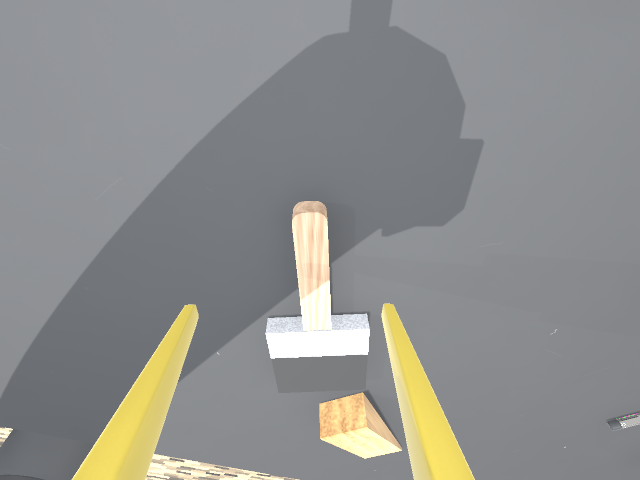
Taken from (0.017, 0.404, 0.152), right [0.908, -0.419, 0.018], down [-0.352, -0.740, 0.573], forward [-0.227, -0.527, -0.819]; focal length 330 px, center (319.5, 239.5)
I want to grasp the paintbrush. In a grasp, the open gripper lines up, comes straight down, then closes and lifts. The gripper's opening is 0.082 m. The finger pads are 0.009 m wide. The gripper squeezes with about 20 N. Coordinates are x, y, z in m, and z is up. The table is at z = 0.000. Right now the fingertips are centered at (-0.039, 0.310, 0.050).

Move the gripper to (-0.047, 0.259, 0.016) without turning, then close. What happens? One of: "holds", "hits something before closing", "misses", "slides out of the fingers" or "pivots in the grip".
misses
